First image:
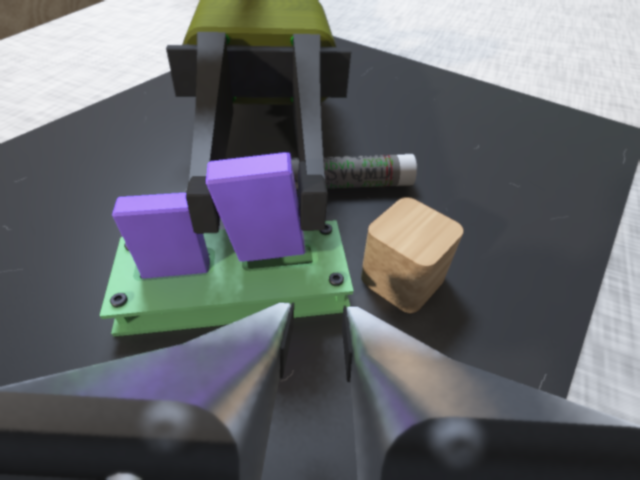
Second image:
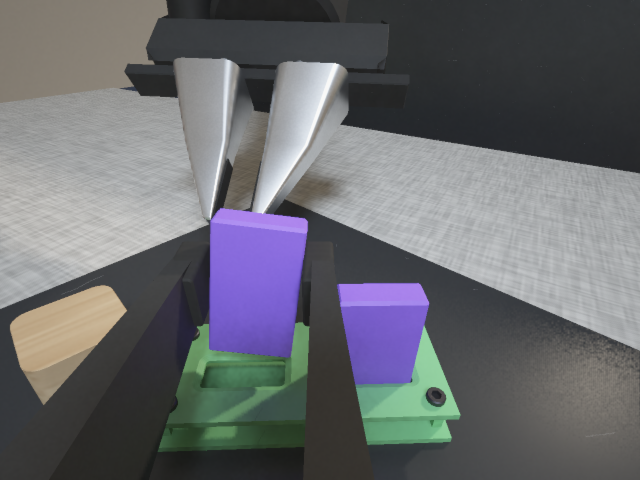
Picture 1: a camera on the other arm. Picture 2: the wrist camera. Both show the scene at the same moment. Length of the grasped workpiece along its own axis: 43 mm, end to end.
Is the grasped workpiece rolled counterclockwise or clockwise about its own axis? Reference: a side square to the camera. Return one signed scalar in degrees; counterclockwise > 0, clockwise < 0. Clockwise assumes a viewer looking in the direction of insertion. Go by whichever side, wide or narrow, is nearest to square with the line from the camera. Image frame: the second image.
-6.3
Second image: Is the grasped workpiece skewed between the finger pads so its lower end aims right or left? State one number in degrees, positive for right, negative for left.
-7.7
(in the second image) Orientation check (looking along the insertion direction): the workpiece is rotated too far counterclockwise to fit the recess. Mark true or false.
False
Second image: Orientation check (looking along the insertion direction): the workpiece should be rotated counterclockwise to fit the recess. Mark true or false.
True
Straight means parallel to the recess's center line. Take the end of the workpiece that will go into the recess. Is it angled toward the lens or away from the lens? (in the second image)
Toward the lens
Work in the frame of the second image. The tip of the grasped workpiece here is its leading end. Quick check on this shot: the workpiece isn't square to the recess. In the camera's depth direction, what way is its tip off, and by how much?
Toward the camera, 5.5°
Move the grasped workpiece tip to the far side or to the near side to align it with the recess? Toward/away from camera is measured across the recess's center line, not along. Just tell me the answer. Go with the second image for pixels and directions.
Near side
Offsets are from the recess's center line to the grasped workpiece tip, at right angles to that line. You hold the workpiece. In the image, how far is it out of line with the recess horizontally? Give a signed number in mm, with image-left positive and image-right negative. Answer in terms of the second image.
-3.4 mm
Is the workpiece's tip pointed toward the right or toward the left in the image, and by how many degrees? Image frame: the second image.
Toward the left, 7.8°
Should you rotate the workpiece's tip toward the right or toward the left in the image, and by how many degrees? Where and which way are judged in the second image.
Toward the right, 7.8°
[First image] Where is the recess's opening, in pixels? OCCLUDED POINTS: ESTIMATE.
[279, 254]
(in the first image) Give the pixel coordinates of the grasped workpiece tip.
[272, 249]
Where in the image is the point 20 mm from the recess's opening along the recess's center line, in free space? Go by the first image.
[277, 218]
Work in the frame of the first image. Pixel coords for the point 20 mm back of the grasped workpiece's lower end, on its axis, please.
[262, 215]
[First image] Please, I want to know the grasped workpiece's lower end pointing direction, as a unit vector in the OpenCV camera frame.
[0.07, 0.58, 0.81]
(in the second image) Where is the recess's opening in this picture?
[243, 370]
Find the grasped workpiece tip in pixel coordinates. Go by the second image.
[252, 345]
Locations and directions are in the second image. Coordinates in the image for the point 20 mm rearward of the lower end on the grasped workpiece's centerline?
[256, 291]
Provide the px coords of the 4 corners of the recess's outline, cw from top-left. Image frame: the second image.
[206, 358], [285, 357], [284, 383], [198, 386]
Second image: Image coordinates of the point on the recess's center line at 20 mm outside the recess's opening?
[238, 324]
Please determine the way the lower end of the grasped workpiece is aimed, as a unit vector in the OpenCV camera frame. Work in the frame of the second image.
[-0.13, 0.90, 0.40]
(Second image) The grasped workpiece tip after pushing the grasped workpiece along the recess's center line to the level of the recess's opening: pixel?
[253, 361]
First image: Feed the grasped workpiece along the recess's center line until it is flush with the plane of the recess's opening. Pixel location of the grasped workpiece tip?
[273, 261]
